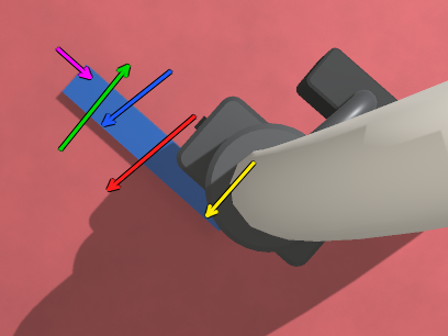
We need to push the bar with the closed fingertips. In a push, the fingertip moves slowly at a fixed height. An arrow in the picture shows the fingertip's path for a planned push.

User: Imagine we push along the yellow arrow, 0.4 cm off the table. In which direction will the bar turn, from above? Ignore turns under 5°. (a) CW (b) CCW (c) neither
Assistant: a
